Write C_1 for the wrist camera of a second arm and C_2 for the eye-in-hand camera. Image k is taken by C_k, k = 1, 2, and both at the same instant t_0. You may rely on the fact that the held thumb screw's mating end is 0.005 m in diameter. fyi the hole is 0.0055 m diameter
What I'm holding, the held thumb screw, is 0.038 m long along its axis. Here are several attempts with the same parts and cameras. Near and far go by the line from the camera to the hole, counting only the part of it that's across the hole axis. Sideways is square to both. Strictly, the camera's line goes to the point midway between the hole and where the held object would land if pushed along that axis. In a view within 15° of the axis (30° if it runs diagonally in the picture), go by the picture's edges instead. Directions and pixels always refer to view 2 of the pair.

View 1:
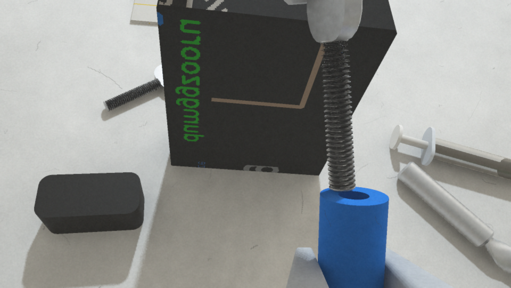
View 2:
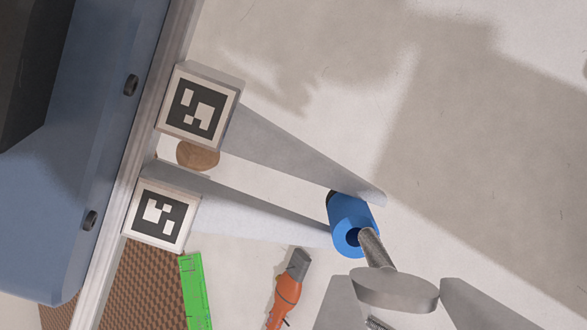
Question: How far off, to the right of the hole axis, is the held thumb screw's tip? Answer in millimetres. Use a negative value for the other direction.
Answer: 2.8

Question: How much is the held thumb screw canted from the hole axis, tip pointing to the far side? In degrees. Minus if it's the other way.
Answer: 7

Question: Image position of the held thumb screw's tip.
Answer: [367, 236]

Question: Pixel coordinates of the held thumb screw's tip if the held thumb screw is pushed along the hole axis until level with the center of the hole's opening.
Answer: [367, 234]

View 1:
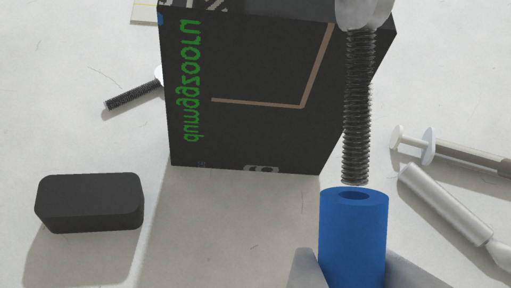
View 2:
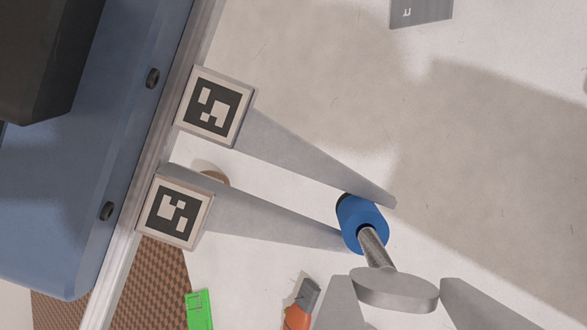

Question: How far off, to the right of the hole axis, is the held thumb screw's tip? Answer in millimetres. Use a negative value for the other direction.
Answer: 0.0

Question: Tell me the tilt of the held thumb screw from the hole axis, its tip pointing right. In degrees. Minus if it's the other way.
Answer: 0

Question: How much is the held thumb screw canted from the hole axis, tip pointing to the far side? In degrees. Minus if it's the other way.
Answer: 0

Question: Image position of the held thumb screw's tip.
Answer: [367, 236]

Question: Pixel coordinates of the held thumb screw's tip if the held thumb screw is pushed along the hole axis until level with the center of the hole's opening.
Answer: [366, 233]

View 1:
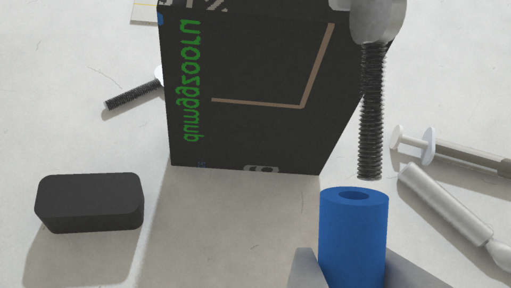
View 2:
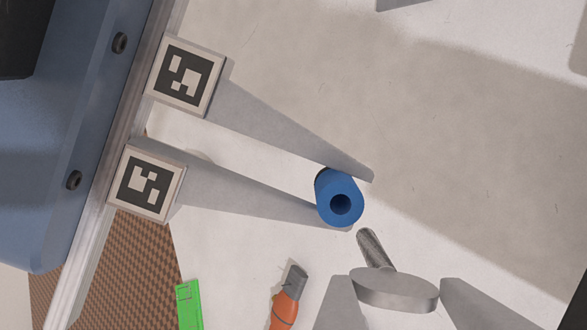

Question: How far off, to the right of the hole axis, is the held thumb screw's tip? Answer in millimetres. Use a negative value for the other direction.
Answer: 2.7

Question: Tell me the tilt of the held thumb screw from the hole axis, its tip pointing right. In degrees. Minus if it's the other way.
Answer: -1

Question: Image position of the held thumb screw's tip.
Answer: [365, 236]

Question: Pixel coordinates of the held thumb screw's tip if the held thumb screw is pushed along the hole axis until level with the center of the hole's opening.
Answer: [364, 235]

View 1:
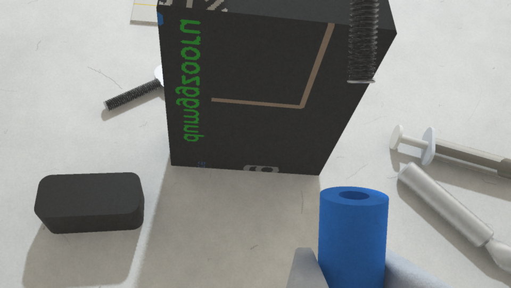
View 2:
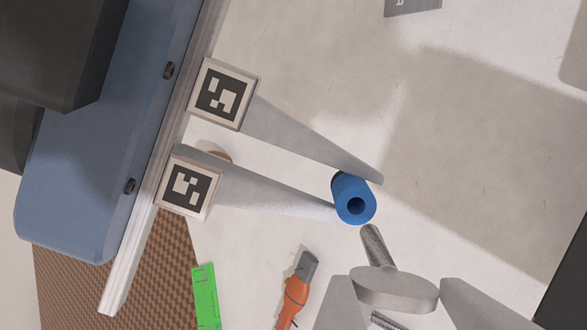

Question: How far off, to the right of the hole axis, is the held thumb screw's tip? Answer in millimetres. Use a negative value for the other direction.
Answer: 0.4

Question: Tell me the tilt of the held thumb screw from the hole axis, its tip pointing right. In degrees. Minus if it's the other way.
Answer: 0

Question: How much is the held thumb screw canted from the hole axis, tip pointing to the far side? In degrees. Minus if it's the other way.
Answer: 1

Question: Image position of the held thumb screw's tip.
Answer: [368, 232]

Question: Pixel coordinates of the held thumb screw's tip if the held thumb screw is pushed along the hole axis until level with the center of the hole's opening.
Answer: [359, 209]
